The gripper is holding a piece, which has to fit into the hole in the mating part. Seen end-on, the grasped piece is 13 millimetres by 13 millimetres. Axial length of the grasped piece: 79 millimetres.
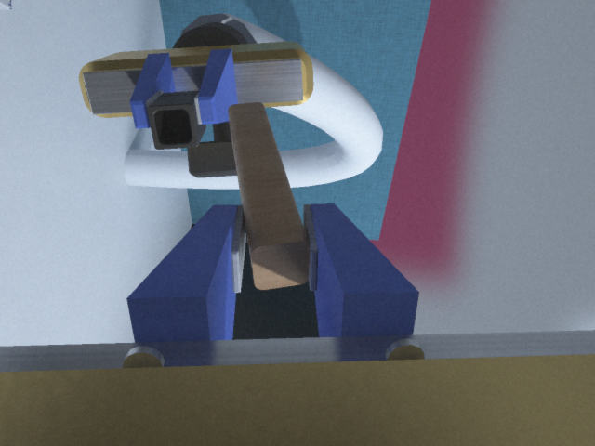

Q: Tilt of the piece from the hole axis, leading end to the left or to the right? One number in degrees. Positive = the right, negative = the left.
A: -8

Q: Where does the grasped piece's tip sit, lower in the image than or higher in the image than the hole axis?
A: Higher

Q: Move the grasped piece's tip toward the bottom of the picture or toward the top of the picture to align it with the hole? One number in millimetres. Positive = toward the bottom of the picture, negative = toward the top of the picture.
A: 6.3

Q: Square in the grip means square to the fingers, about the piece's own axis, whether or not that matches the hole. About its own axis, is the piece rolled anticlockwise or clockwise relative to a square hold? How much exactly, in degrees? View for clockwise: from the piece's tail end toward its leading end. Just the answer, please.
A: Anticlockwise, 2°

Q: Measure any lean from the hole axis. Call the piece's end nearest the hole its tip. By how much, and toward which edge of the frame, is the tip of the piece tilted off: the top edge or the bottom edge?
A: 11° toward the top edge

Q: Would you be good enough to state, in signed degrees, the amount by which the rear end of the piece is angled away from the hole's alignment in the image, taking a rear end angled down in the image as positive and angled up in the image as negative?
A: +11°
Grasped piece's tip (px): (247, 120)
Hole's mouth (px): (172, 127)
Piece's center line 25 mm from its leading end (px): (255, 153)
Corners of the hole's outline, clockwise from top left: (152, 111), (187, 108), (192, 142), (159, 144)
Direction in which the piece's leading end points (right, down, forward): [-0.18, -0.59, 0.78]
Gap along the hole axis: 17.2 mm
